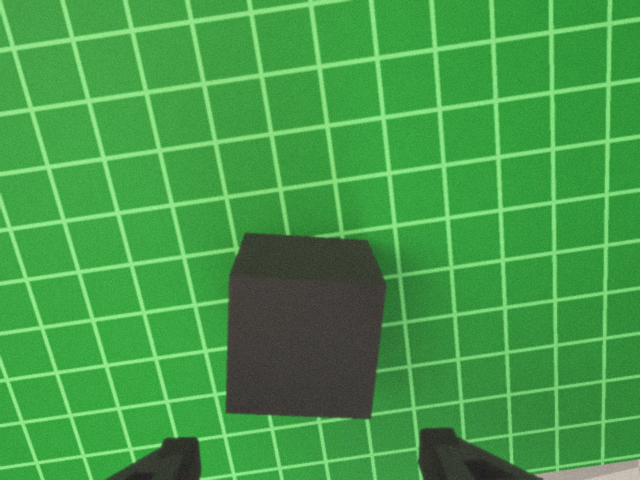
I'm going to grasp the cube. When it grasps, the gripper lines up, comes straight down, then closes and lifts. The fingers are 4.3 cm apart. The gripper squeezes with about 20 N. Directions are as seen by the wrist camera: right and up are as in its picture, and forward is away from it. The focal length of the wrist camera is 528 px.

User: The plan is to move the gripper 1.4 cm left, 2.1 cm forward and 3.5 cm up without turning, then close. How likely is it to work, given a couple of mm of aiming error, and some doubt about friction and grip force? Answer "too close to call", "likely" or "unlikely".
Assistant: unlikely
